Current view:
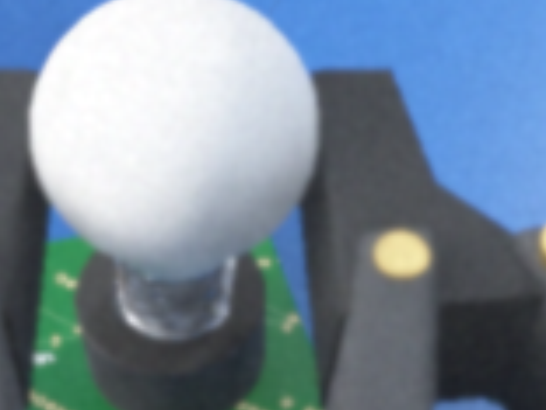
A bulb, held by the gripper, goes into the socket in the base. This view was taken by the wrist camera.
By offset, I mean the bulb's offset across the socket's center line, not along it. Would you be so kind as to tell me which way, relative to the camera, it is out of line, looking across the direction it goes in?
Toward the camera
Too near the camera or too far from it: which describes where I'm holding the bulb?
Too near the camera.
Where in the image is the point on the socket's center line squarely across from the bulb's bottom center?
(169,289)
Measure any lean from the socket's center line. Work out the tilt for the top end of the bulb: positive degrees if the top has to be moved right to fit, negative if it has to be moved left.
-3°
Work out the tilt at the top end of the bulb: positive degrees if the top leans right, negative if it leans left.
+3°
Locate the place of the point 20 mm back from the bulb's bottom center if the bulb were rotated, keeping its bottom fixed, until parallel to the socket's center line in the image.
(164,197)
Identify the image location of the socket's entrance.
(169,291)
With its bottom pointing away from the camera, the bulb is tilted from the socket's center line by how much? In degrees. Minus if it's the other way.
1
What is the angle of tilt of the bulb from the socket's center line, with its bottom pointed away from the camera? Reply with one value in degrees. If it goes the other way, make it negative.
1
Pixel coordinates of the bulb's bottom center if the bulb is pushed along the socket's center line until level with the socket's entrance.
(175,298)
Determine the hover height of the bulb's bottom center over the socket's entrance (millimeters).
0.5
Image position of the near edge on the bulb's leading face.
(180,341)
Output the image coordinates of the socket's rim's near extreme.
(175,339)
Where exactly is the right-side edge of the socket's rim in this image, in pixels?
(227,285)
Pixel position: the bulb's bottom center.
(175,296)
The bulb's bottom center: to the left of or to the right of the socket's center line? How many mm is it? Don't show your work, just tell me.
0.6 mm right
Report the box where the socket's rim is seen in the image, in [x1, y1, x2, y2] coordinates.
[111, 246, 227, 340]
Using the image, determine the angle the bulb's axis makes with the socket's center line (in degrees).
3
